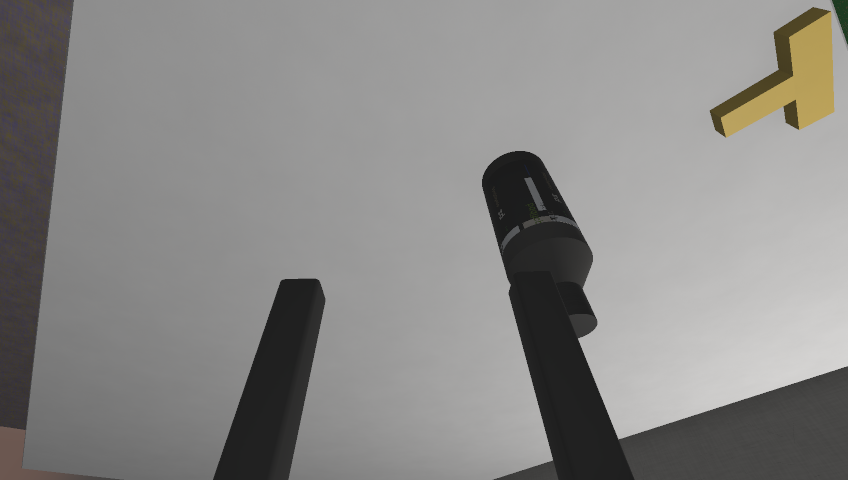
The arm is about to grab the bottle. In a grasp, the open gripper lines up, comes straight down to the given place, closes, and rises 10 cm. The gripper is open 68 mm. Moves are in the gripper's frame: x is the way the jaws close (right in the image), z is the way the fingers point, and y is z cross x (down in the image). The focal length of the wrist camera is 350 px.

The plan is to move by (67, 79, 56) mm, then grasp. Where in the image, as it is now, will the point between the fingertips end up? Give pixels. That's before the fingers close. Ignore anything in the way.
(522, 294)

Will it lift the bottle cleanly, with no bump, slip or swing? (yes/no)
no

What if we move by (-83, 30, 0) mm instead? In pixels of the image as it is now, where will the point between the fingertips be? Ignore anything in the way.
(219, 340)

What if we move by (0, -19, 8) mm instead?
(415, 233)

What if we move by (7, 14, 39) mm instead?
(430, 241)

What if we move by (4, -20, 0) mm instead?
(428, 246)
